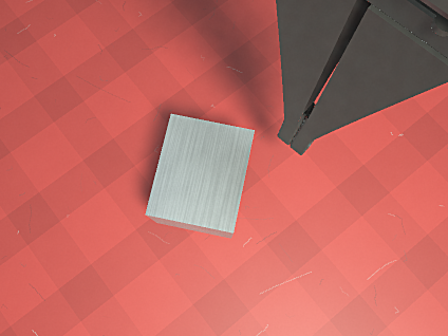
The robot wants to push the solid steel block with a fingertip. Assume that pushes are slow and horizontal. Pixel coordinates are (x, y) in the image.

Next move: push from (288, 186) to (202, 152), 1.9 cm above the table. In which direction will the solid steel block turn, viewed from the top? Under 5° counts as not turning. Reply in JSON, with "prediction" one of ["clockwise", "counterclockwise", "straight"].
{"prediction": "counterclockwise"}
